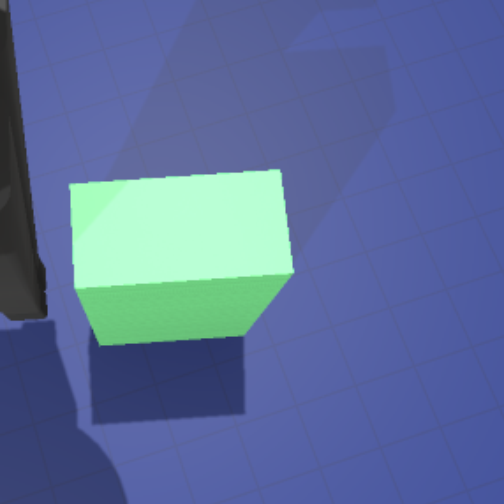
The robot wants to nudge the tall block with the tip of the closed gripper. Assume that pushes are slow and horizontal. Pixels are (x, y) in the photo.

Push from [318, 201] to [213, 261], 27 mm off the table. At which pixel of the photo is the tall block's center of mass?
[173, 274]

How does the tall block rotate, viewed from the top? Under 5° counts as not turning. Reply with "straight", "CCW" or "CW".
straight
